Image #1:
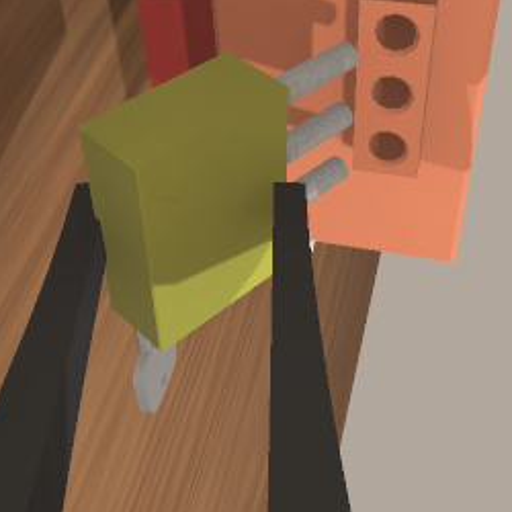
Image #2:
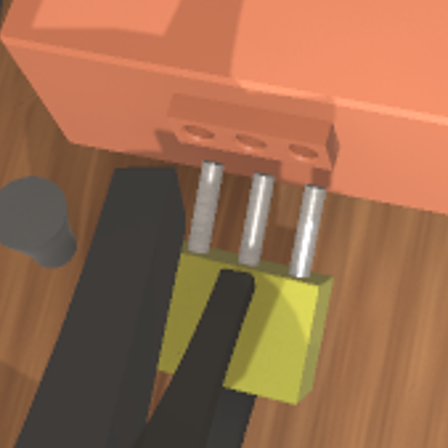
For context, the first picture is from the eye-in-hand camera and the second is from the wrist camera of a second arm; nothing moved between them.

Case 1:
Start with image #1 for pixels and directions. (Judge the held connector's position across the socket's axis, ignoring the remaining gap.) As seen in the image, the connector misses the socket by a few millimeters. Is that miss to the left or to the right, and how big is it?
To the left, 7.0 mm

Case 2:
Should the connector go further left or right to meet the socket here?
right

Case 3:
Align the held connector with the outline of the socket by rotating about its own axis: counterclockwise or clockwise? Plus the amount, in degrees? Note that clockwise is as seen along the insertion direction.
Counterclockwise, 1 degree

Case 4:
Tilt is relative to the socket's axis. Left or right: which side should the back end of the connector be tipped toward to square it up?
Right

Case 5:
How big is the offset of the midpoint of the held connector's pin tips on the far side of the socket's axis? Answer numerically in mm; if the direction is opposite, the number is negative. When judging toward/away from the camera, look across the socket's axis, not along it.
4.1
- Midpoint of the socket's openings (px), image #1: [390, 95]
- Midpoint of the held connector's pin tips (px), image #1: [343, 114]
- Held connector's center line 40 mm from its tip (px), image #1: [164, 222]
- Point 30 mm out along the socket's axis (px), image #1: [360, 211]
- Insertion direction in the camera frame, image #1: [0.23, -0.68, 0.69]
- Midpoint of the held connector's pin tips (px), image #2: [264, 174]
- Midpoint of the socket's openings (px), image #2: [250, 143]
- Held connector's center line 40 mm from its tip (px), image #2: [233, 346]
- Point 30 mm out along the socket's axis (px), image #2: [210, 268]
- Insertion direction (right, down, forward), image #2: [0.22, -0.90, 0.37]
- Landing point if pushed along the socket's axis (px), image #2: [268, 161]
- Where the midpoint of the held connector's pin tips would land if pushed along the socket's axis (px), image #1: [346, 102]

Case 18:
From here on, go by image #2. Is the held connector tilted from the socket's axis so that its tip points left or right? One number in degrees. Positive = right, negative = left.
-7

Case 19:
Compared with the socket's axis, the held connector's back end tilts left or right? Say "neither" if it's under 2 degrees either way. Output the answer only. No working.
Right
